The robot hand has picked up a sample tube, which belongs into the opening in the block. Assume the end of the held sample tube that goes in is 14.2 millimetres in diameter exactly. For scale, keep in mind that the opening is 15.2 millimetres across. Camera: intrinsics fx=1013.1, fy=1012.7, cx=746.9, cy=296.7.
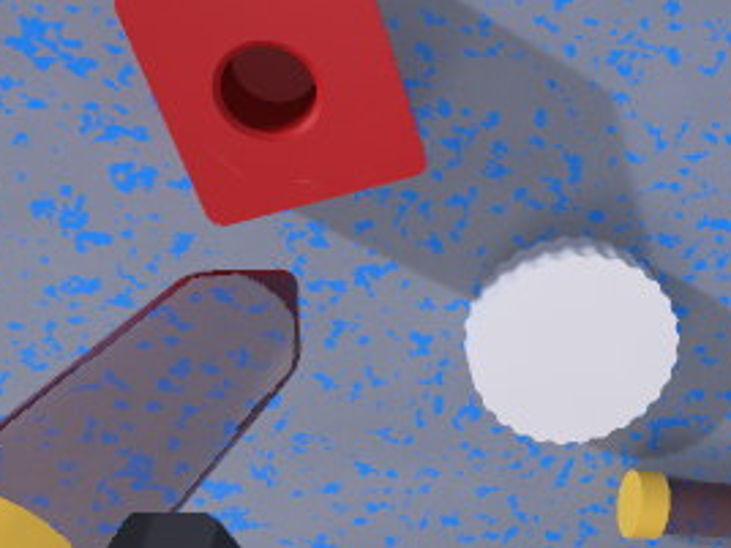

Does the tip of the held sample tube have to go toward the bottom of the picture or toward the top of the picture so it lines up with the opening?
up

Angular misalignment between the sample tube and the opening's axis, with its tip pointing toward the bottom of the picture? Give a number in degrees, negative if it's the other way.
0

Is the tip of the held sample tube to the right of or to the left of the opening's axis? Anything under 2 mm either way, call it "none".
right

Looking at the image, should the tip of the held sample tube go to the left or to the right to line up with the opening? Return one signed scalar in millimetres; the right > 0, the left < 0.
-4

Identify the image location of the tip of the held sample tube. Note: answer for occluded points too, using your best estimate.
(282, 283)

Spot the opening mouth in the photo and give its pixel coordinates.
(269, 91)

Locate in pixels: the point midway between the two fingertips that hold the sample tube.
(28, 523)

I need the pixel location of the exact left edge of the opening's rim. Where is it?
(220, 95)

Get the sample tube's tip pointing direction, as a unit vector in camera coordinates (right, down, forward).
[0.00, -0.42, 0.91]

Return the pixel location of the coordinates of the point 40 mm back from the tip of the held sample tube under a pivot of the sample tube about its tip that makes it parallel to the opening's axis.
(263, 480)

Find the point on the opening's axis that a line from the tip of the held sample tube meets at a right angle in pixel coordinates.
(235, 247)

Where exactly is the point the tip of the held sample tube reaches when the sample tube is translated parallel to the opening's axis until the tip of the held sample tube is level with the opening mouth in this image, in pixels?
(298, 117)

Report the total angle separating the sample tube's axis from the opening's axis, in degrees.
21°
